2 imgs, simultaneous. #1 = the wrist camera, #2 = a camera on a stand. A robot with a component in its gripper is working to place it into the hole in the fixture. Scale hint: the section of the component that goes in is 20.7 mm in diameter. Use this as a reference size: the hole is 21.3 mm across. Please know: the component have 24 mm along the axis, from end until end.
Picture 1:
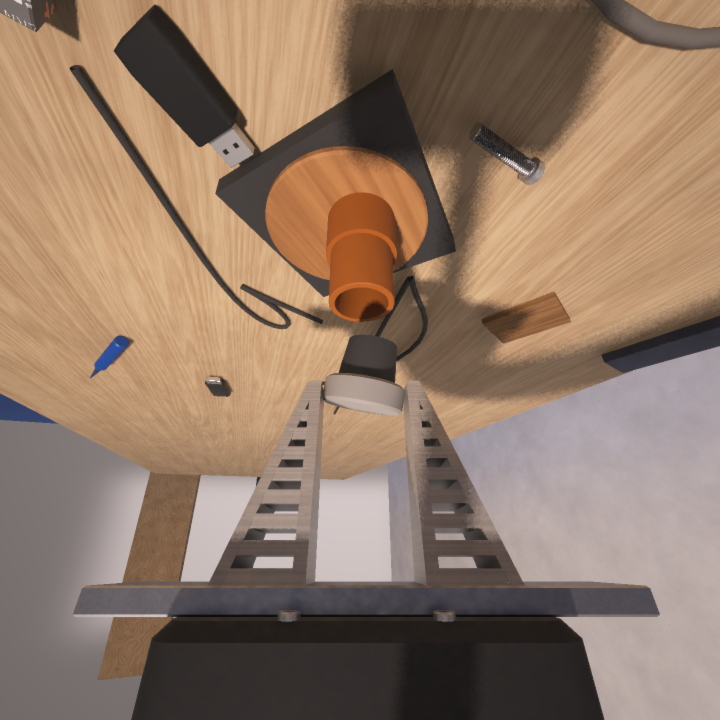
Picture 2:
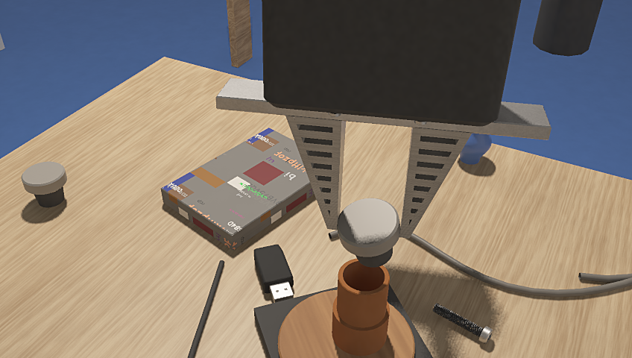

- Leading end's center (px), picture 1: (372, 343)
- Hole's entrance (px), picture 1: (361, 304)
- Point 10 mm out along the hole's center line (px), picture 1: (361, 326)
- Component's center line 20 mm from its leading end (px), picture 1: (363, 395)
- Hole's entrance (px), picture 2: (363, 275)
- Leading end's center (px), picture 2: (374, 252)
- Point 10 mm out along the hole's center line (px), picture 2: (364, 261)
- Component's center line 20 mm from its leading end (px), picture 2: (368, 226)
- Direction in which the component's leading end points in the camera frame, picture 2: [0.20, 0.67, 0.71]
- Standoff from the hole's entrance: 17 mm
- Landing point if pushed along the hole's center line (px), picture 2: (372, 277)
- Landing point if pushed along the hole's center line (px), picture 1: (372, 304)

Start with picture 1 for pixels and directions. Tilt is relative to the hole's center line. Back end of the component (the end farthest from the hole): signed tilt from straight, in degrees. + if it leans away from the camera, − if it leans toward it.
11°

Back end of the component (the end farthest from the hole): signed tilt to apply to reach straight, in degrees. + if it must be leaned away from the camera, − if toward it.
-11°

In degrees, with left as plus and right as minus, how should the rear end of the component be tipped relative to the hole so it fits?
-11°

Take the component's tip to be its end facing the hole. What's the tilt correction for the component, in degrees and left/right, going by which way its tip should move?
11° left

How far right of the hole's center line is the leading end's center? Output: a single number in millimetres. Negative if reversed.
4

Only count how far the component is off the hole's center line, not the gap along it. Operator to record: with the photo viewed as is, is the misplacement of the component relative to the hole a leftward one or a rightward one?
Rightward

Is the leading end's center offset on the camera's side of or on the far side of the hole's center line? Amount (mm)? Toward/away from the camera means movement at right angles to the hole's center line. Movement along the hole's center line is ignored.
0 mm

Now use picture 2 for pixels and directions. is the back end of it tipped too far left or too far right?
left

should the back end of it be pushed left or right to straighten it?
right

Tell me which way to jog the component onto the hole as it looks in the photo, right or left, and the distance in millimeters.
Left, 4 millimeters

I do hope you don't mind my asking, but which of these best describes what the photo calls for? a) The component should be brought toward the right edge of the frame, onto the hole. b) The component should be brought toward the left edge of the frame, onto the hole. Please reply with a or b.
b
